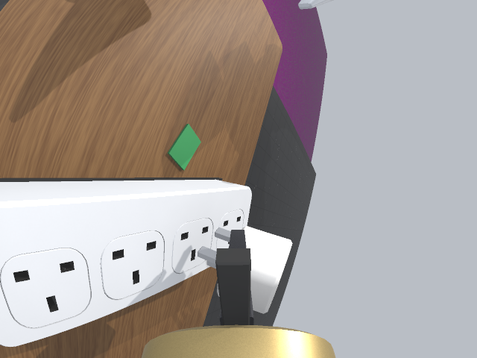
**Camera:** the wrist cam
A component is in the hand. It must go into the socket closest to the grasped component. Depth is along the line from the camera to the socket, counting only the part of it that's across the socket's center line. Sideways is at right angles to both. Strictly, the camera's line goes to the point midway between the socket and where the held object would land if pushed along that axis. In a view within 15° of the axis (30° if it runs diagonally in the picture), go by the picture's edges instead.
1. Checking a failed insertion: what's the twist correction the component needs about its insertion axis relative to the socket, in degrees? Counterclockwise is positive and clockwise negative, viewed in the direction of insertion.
-19°

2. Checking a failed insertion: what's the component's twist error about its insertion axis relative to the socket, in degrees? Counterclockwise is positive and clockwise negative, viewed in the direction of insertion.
19°

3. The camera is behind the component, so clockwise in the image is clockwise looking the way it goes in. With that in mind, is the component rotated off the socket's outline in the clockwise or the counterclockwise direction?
It's rotated off in the counterclockwise direction.

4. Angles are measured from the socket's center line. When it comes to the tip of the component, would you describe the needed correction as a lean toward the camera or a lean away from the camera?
Away

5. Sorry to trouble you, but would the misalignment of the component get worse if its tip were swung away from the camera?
No

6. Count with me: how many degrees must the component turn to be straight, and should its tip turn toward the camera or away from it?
11 degrees, away from the camera.
